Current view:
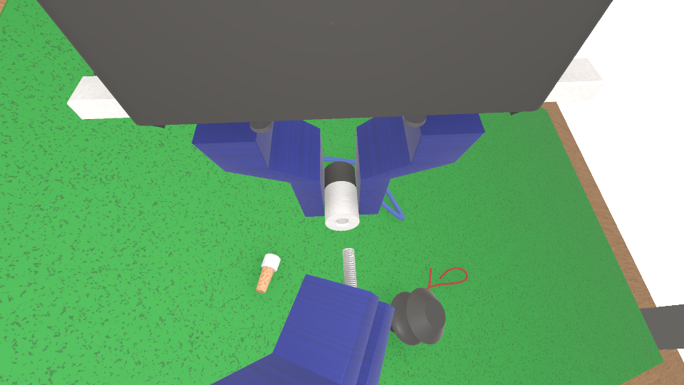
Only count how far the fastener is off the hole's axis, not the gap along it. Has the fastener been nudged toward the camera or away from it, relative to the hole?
Toward it

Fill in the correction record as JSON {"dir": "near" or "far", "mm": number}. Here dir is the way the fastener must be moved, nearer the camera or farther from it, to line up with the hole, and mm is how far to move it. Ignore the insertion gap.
{"dir": "far", "mm": 2}

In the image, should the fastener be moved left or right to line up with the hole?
Left
